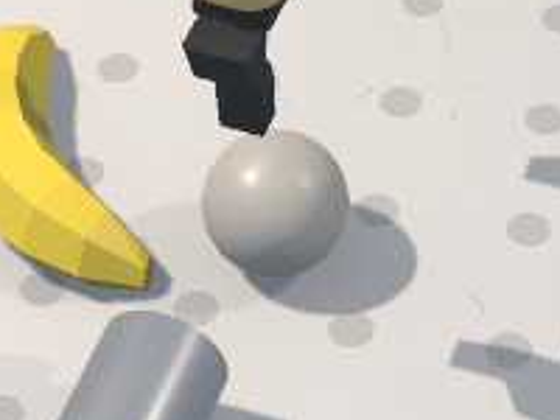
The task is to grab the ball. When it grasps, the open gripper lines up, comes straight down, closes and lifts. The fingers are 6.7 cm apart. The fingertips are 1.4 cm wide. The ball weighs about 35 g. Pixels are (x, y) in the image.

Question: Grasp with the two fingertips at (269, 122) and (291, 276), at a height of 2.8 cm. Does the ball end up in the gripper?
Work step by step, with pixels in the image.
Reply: Way in: clear.
The fingers overlap it by 2.0 cm from their tips.
Width at the pads: 4.6 cm
Once gripped, the pads press on it about 10° from head-on.
Weight: about 35 g
Center of mass: (275, 203), 0.1 cm horizontally from the middle of where it's gripped
The pads can hold that.
Answer: Yes.
